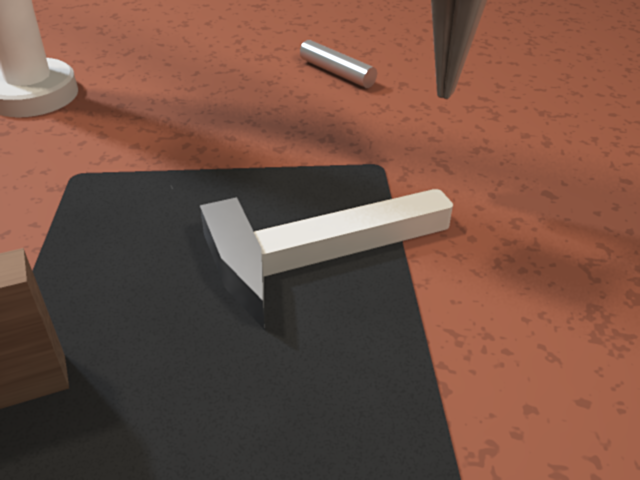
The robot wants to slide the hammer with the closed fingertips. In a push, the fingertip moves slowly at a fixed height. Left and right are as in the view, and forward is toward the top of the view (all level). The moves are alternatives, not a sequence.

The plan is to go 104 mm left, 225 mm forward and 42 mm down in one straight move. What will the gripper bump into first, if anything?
Nothing

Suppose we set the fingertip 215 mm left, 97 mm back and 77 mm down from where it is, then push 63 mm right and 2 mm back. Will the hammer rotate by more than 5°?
No.

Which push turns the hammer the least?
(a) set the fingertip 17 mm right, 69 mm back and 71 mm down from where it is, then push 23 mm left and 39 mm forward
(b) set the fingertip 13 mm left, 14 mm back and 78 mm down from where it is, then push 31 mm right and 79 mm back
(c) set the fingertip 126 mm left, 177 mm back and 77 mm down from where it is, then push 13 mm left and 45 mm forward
(c)

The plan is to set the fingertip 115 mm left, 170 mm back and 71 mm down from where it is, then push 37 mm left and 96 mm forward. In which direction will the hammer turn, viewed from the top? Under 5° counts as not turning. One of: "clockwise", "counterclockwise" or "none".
counterclockwise

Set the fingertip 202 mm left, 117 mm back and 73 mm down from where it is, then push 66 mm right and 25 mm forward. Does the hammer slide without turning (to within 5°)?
Yes
